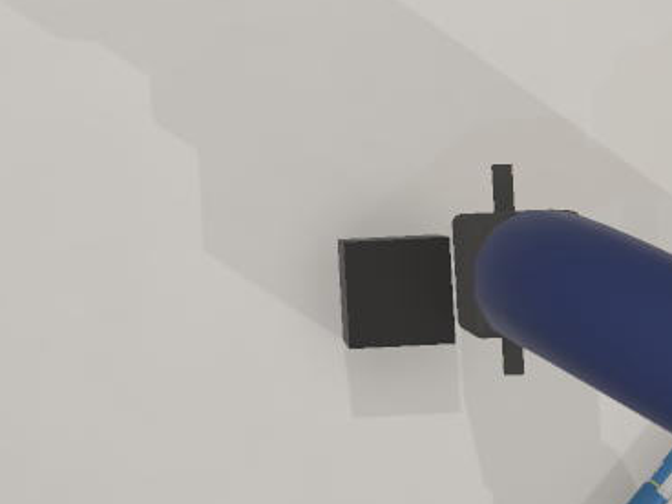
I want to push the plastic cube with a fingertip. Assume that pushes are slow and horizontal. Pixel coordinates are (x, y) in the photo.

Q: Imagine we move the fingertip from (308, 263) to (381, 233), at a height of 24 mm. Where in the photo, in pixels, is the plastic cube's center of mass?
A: (394, 289)

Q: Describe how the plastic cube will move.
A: It slides, and turns clockwise by about 40° (seen from above).
